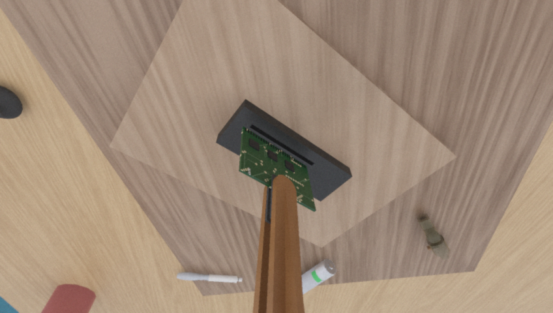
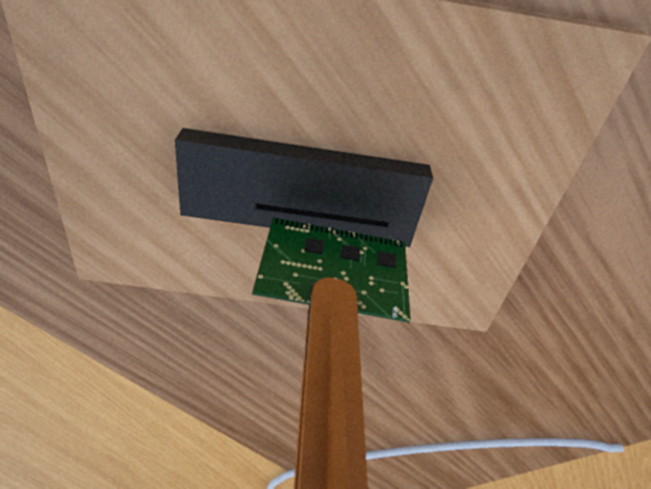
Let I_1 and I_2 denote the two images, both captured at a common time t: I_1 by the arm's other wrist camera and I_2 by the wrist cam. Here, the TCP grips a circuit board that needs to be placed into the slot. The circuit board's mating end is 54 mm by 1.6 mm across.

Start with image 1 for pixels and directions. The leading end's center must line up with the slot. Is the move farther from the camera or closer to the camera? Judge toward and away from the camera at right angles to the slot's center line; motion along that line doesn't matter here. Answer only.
Farther

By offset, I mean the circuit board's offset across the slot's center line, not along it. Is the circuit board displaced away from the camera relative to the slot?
No

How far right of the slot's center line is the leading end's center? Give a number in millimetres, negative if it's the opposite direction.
-5.1

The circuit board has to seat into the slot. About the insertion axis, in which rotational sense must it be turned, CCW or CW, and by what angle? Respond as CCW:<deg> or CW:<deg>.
CCW:2

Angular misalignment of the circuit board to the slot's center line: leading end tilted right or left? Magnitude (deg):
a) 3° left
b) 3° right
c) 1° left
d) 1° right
a

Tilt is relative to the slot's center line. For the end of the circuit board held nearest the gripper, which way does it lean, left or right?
right

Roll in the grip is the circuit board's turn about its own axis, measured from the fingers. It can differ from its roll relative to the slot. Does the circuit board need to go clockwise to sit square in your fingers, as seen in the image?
Yes
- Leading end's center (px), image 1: [276, 147]
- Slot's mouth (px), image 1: [283, 147]
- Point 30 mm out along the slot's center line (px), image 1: [285, 176]
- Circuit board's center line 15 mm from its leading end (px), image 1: [277, 162]
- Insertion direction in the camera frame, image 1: [-0.01, -0.62, 0.78]
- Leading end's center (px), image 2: [339, 230]
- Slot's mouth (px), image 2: [322, 216]
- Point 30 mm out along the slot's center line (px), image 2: [318, 265]
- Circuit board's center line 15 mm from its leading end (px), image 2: [336, 255]
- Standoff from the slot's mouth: 7.2 mm
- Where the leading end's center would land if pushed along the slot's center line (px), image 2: [339, 219]
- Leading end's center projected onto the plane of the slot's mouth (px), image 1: [276, 141]
